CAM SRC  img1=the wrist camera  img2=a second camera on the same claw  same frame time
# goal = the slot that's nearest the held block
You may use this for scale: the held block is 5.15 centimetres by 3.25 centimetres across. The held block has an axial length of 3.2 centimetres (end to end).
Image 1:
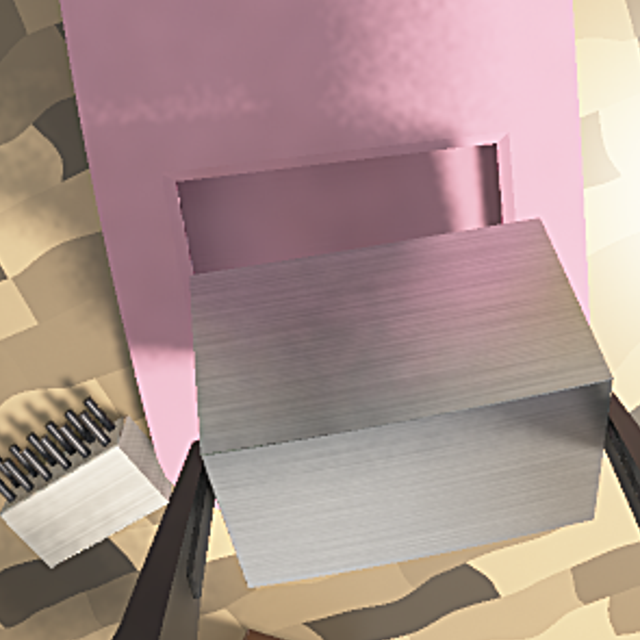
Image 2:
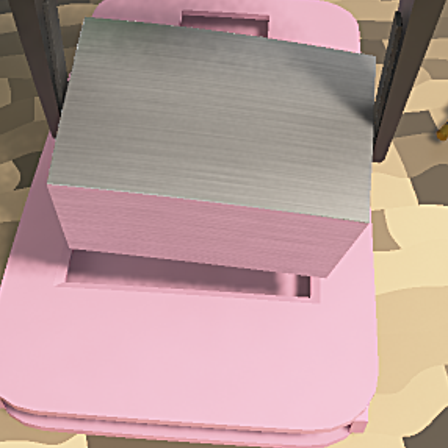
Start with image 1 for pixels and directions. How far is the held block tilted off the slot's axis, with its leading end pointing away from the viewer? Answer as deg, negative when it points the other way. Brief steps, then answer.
If it were straight, the held block would be seen about 26° from end-on
It's seen about 46° from end-on
Its tail end leans 46 - 26 = 20° away from the viewer, so its leading end points toward the viewer
=> -20
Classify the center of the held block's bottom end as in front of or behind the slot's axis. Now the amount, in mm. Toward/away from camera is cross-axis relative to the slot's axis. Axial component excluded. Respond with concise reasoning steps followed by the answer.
Image 1: leading end at (375, 325), slot at (348, 261)
Image 2: leading end at (207, 187), slot at (193, 225)
Let g be the gap along the axis, d the offset away from image 1's camera, and s the offset to the right in image 1
s ≈ 3.7 mm
In image 1 it looks 10.0 mm out along the axis: 0.39 g + 0.92 d - 0.03 s = 10.0
In image 2 it looks 7.7 mm out along the axis: 0.65 g - 0.75 d - 0.14 s = 7.7
Solving: g = 17.0 mm, d = 3.8 mm
=> Behind, 3.8 mm
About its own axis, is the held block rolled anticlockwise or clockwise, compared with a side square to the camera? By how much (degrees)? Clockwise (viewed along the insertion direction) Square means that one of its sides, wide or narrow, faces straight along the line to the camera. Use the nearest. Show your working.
Across its leading end, its midline runs from (210, 352) to (536, 295)
Square to the camera, that would run from (213, 362) to (536, 285)
So it's rolled about 5° clockwise
=> Clockwise, 5°
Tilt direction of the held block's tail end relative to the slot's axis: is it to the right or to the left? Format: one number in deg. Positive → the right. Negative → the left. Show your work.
Leading end at (375, 325)
30 mm back along its center line: (414, 480)
If it were straight, that would be at (384, 428)
The difference has a component of 26.9 px to the right
At about 7.65 px/mm, that's 26.9 / 7.65 = 3.5 mm
Its tail end leans asin(3.5 / 30) = 7° that way, so its leading end points to the left
=> 7
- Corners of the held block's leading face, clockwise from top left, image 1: (189, 274), (539, 217), (534, 364), (229, 419)
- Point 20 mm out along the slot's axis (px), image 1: (350, 312)
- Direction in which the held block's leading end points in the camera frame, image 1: [-0.24, -0.58, 0.78]
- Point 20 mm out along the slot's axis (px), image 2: (192, 162)
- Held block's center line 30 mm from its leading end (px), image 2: (219, 118)
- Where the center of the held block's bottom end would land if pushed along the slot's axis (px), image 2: (207, 240)
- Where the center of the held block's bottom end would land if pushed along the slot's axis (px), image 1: (371, 280)
